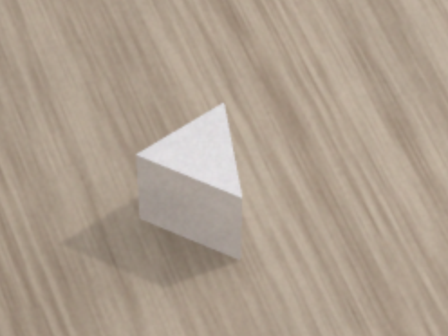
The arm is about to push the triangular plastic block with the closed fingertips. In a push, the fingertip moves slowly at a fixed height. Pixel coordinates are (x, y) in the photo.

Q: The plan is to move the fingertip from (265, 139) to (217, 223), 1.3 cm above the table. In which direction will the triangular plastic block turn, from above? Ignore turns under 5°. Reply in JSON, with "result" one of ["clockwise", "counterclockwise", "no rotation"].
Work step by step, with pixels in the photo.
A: In the photo, it goes mostly down.
The center of mass is at (201, 183). Projected to the push's height, it's at (201, 191).
The push's line passes right of the center of mass.
Pushing down, right of the center of mass, turns it clockwise.
Answer: {"result": "clockwise"}
